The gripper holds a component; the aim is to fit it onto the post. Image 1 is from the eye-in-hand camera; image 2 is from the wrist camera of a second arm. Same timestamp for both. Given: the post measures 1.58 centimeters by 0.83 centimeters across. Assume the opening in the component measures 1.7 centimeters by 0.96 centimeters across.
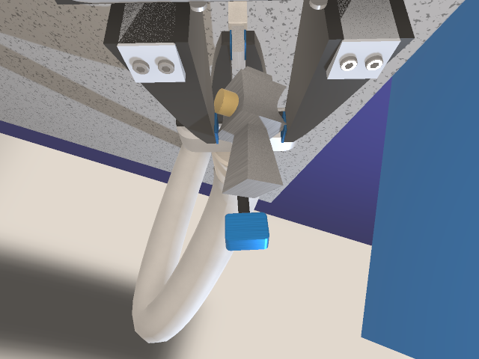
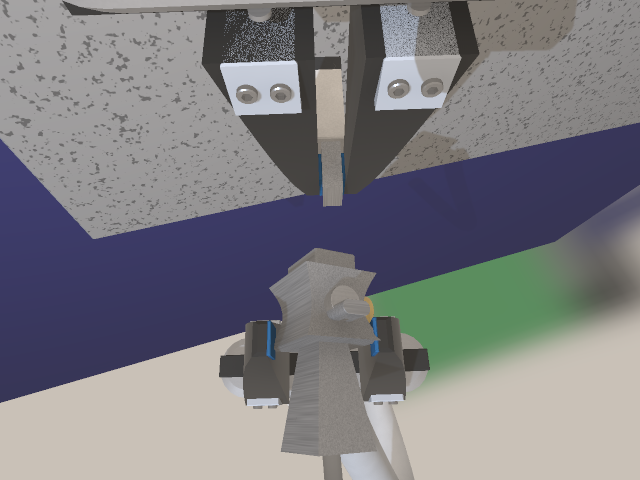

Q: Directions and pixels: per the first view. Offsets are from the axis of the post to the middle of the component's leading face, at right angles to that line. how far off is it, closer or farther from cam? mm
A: closer, 9 mm

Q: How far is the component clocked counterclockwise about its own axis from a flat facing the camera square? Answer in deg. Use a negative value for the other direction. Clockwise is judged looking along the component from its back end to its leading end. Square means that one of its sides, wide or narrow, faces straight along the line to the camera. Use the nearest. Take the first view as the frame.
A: -32

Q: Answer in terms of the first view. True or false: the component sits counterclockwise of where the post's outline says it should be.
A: False.

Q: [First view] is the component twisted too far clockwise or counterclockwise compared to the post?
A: clockwise

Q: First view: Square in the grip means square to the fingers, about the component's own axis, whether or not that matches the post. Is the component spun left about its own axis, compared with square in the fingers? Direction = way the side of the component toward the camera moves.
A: no

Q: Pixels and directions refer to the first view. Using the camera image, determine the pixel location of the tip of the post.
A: [238, 60]

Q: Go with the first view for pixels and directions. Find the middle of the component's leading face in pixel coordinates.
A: [248, 83]

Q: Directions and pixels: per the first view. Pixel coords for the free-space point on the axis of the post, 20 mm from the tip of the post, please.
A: [238, 84]

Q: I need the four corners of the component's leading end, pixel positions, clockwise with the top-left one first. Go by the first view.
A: [246, 65], [273, 75], [250, 98], [226, 90]

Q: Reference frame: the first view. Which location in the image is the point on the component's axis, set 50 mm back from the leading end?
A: [250, 155]

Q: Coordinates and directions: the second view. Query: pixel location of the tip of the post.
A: [332, 197]

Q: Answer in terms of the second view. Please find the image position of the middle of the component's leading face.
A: [319, 262]

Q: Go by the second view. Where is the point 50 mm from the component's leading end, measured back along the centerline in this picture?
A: [324, 388]

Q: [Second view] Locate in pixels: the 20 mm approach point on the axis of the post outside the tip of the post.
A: [334, 239]

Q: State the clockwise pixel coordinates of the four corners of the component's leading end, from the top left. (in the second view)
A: [286, 268], [315, 247], [355, 254], [323, 274]

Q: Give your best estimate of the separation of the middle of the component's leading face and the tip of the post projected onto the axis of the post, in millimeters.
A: 26 mm

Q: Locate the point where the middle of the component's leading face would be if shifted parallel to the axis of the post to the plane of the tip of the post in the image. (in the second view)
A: [318, 207]

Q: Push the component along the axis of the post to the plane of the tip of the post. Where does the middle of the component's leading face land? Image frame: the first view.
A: [247, 50]
